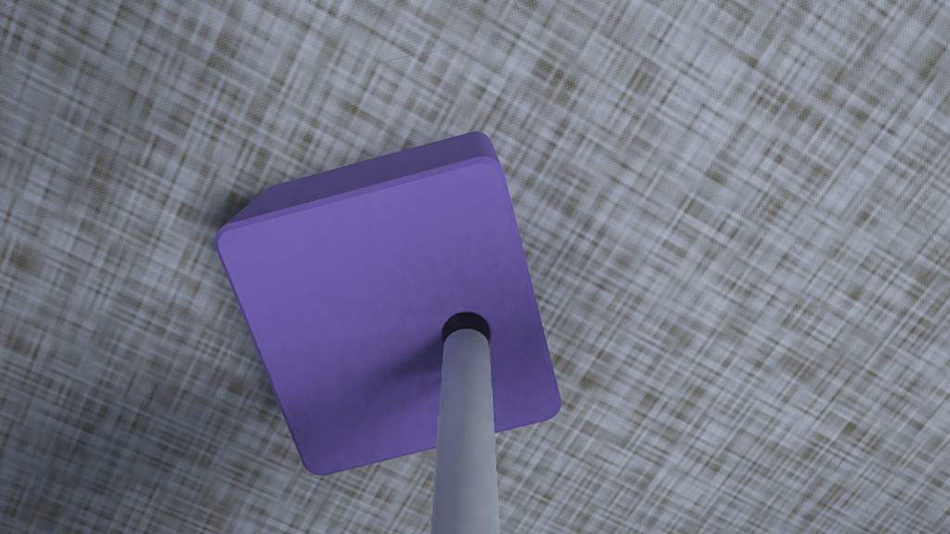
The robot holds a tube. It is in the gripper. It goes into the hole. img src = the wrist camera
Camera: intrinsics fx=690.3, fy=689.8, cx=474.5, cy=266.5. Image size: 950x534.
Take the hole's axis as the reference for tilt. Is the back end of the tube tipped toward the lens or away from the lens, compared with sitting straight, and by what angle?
Away from the lens, 4°

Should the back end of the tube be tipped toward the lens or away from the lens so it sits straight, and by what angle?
Toward the lens, 4°

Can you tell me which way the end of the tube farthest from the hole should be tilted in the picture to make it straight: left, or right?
Right

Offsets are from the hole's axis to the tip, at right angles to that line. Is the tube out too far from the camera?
Yes
